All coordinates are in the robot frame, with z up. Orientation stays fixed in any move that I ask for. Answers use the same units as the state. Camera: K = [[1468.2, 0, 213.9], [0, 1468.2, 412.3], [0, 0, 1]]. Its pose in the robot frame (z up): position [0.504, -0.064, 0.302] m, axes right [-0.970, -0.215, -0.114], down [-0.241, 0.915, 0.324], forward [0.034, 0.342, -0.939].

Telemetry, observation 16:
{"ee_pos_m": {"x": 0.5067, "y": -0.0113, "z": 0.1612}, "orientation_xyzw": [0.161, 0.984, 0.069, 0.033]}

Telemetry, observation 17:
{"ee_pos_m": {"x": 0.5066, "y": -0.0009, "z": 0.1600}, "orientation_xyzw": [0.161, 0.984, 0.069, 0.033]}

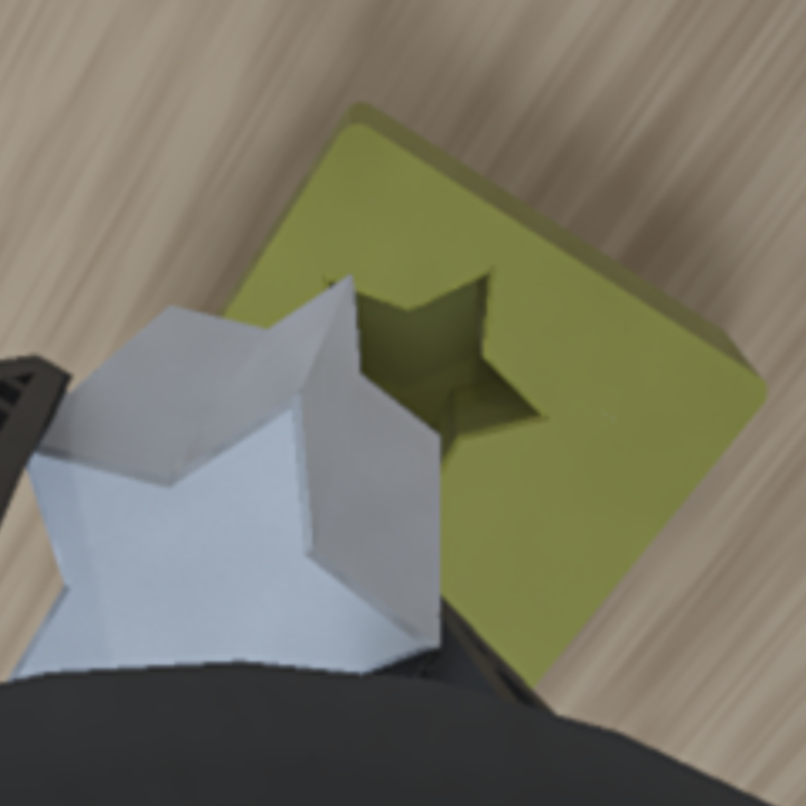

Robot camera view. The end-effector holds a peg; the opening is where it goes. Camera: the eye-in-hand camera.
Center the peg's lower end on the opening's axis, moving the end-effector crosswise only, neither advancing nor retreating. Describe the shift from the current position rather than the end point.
{"x": -0.0232, "y": 0.0117, "z": 0.0000}

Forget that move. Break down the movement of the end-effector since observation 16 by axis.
{"x": -0.0001, "y": 0.0104, "z": -0.0012}

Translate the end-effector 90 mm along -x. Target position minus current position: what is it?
{"x": -0.0900, "y": 0.0000, "z": 0.0000}
